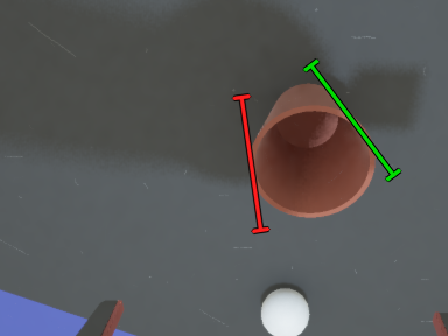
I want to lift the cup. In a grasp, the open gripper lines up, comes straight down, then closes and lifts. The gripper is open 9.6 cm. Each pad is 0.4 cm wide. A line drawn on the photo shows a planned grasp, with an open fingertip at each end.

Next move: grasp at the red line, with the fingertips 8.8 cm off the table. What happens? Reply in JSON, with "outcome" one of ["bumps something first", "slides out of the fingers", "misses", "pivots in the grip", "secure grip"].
{"outcome": "misses"}
